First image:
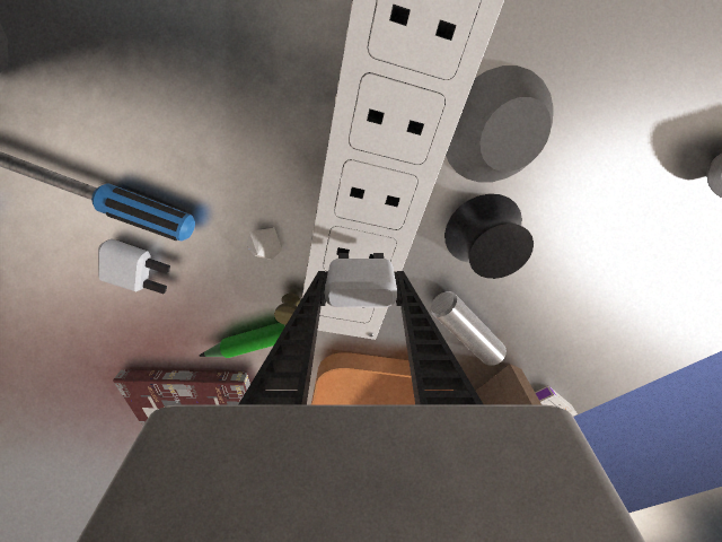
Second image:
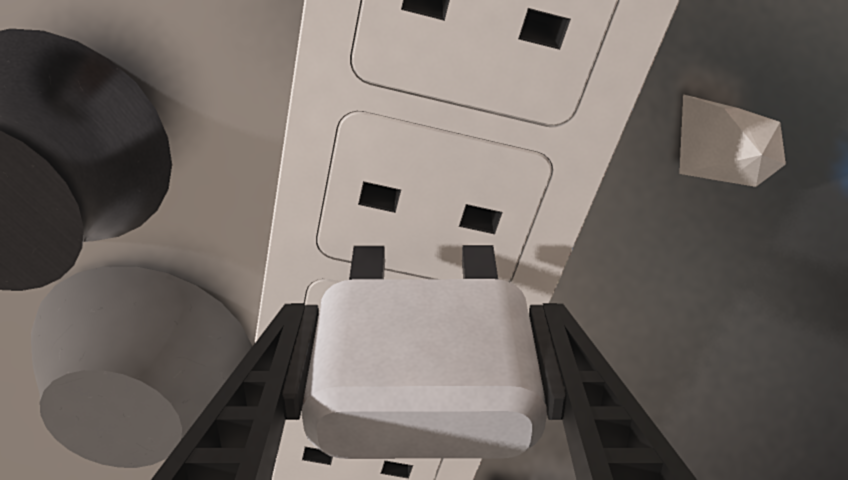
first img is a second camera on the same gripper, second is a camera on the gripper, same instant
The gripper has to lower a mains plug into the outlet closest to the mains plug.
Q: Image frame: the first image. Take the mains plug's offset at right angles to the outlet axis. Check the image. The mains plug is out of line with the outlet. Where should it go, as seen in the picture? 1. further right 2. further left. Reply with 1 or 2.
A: 2
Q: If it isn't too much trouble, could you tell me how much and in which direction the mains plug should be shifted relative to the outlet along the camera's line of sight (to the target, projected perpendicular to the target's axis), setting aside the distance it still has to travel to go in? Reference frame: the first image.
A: 5 mm away from the camera
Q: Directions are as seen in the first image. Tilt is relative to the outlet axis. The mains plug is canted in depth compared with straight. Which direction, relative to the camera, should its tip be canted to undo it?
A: Toward the camera
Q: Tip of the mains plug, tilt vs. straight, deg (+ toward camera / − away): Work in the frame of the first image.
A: -3°
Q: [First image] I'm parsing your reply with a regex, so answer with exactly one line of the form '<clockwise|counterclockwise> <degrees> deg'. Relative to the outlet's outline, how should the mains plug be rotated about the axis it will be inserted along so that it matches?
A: clockwise 14 deg
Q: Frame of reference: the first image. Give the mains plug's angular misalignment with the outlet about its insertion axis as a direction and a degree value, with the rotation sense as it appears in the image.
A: anticlockwise 14 deg
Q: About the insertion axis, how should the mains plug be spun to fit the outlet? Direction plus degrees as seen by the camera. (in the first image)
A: CW 14°
